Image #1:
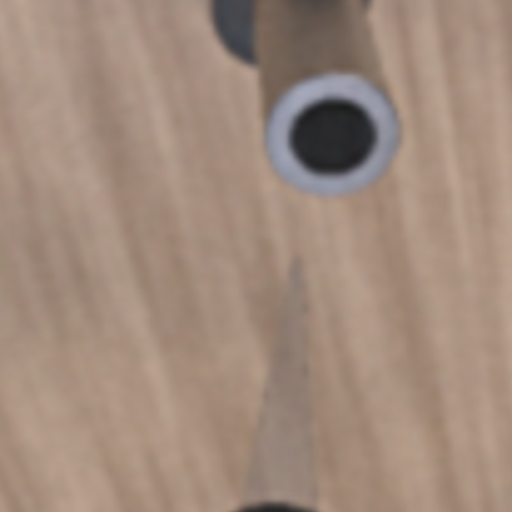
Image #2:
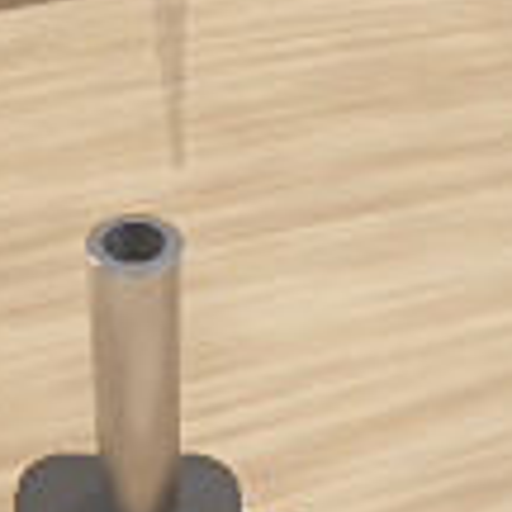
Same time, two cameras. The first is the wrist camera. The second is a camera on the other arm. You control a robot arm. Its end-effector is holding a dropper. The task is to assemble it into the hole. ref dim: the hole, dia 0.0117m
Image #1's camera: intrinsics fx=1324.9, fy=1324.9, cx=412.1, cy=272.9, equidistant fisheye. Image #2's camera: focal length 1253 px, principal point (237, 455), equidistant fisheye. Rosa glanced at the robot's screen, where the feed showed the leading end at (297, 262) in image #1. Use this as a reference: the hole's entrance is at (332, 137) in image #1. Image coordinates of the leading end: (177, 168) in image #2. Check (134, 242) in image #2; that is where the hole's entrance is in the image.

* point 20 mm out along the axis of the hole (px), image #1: (347, 211)
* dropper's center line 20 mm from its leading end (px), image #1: (290, 348)
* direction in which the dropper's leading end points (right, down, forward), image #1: [-0.04, -0.46, 0.89]
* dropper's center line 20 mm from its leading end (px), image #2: (172, 75)
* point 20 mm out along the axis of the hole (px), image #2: (133, 152)
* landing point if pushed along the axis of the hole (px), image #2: (176, 259)
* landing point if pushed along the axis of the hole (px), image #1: (288, 184)
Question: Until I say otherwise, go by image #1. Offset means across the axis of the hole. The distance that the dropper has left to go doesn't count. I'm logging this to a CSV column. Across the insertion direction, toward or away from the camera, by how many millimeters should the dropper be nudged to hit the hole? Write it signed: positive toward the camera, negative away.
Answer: 6
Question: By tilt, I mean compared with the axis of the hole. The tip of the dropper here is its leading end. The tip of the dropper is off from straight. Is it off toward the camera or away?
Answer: away
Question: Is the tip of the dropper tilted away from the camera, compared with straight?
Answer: Yes
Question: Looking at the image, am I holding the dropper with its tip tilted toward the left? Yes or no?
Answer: No
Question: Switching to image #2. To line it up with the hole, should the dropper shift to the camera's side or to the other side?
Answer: the other side
